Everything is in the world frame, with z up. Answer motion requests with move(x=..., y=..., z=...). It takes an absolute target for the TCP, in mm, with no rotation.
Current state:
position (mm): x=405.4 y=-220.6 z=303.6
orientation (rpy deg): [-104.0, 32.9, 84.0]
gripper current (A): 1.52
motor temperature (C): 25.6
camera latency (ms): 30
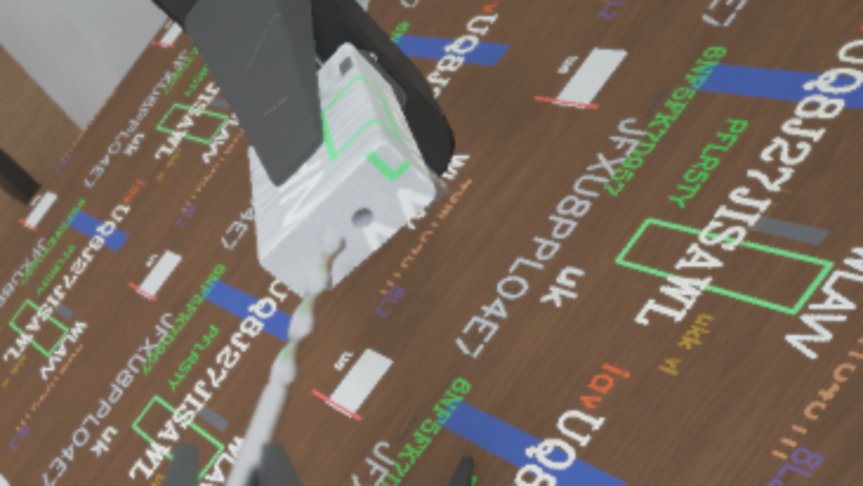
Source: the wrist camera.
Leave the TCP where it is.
move(x=405.4, y=-220.6, z=303.6)
